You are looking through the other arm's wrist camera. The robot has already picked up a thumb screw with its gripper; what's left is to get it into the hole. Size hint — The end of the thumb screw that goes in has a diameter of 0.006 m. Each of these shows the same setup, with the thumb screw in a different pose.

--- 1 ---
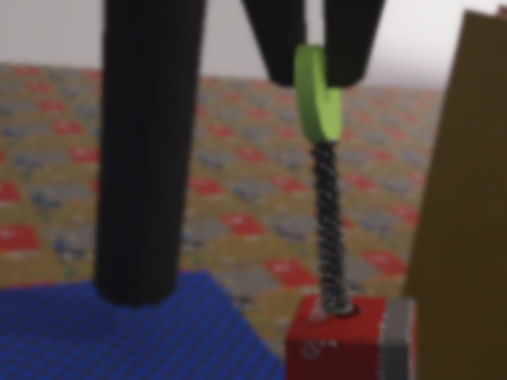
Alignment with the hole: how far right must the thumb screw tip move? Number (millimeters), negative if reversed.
1.5
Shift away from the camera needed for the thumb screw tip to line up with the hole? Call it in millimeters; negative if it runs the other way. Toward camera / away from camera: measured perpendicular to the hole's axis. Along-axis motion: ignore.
4.3
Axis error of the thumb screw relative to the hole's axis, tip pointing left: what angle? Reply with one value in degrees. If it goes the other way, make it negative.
-3

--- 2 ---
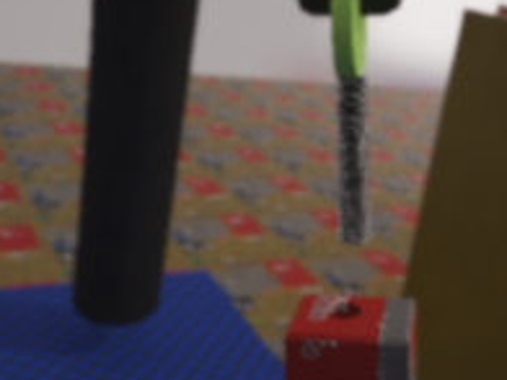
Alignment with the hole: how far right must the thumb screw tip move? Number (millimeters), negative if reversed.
-2.0
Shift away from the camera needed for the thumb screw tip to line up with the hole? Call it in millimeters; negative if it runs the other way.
-0.9
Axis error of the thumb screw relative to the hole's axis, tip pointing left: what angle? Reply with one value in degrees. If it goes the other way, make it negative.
0

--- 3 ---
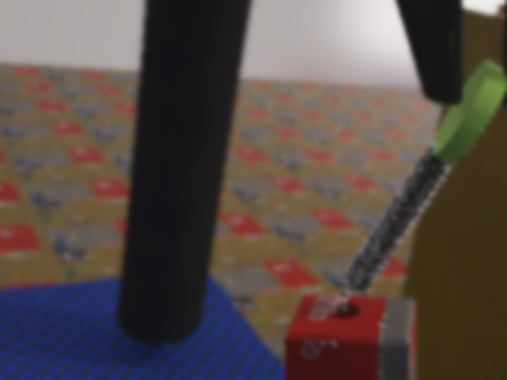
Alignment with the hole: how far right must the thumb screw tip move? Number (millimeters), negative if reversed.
-2.2
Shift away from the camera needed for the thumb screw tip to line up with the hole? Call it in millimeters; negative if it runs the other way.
-2.3
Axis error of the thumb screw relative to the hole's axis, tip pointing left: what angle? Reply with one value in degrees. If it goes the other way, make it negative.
31

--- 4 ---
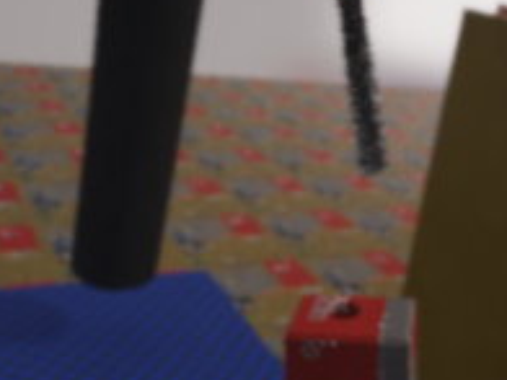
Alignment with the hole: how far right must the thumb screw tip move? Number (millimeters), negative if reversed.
-5.9
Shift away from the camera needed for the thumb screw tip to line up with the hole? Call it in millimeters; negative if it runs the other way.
5.1
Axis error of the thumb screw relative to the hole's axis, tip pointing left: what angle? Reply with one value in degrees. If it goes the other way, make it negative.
-8

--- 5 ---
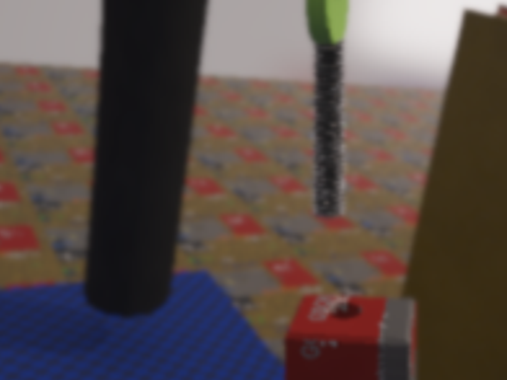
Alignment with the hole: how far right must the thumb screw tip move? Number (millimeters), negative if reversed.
2.5
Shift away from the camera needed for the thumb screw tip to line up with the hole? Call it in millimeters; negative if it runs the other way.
2.1
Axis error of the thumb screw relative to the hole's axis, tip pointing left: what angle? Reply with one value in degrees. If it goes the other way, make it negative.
1

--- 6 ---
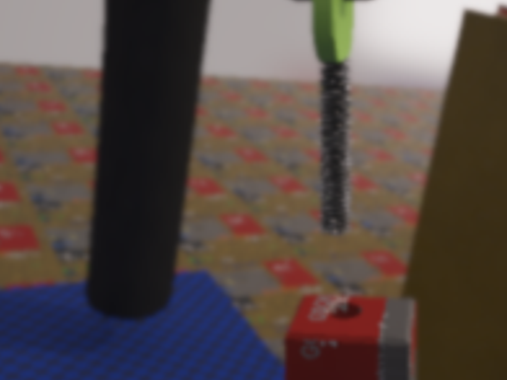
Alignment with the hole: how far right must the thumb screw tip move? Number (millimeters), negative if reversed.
1.3
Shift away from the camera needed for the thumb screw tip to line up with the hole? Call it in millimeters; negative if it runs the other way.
1.7
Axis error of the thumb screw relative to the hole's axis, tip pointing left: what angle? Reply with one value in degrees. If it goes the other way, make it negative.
1

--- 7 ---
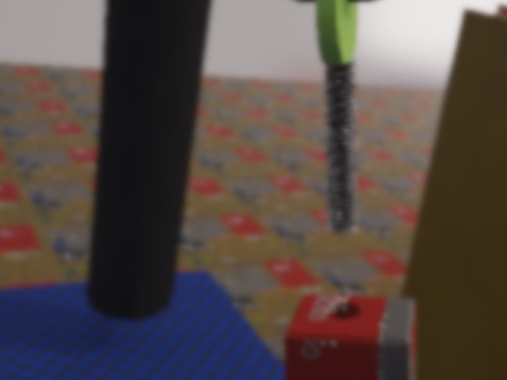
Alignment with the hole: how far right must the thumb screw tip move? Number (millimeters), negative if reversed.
0.0
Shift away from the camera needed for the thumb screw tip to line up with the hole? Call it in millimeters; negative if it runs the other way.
0.0
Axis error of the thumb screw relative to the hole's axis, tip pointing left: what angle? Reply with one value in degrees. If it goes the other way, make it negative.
0
